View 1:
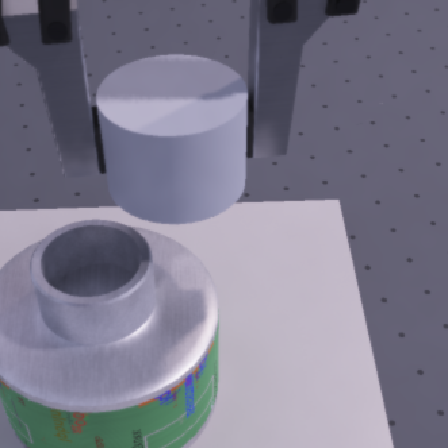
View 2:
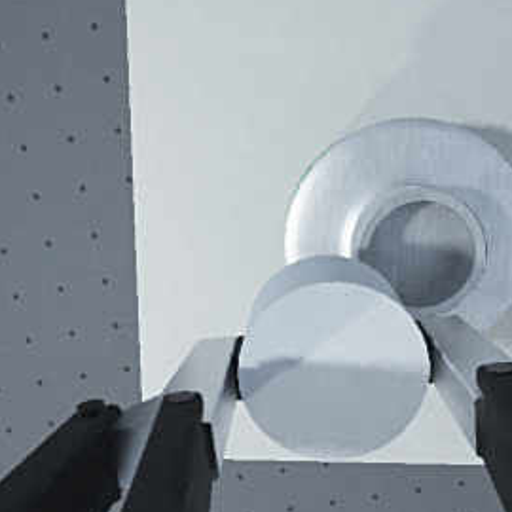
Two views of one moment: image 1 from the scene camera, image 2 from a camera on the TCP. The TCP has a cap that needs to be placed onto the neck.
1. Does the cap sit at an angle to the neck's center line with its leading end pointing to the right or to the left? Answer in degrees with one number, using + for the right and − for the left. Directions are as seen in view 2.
0
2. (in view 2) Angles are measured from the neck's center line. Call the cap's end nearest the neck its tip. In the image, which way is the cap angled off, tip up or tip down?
Tip up
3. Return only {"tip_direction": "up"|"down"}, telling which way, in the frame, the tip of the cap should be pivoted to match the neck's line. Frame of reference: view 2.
{"tip_direction": "down"}
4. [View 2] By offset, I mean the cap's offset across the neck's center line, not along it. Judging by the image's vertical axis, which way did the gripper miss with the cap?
Down
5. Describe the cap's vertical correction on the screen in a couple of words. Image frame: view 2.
Move it up
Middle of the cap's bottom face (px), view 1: (176, 180)
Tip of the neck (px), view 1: (90, 259)
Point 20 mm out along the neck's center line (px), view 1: (81, 205)
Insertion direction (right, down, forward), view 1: [0.00, 0.63, 0.78]
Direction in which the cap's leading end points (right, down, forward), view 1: [0.01, 0.66, 0.75]
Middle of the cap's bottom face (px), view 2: (326, 331)
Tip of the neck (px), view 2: (421, 255)
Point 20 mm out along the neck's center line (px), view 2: (439, 267)
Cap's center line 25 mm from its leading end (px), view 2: (332, 370)
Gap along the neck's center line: 12.5 mm
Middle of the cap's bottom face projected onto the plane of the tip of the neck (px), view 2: (323, 319)
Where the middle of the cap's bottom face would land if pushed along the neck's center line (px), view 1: (178, 213)
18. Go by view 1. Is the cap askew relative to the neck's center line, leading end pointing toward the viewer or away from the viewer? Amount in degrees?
Toward, 3 degrees
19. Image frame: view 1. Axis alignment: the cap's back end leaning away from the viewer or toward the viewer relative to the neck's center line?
Away
